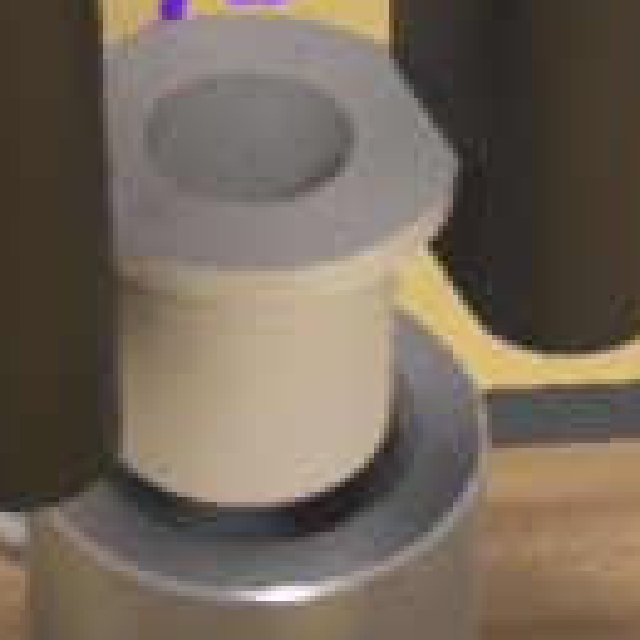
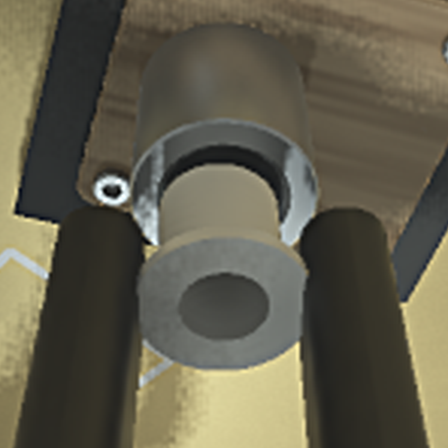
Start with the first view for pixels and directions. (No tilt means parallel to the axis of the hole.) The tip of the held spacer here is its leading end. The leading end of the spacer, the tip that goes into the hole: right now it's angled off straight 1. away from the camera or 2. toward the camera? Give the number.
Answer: 2
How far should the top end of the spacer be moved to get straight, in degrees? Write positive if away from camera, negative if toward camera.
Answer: -2°
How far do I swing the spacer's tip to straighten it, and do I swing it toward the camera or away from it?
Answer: 2°, away from the camera
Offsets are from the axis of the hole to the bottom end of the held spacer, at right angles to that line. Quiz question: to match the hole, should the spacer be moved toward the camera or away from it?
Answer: Away from it
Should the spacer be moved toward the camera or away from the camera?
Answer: away from the camera
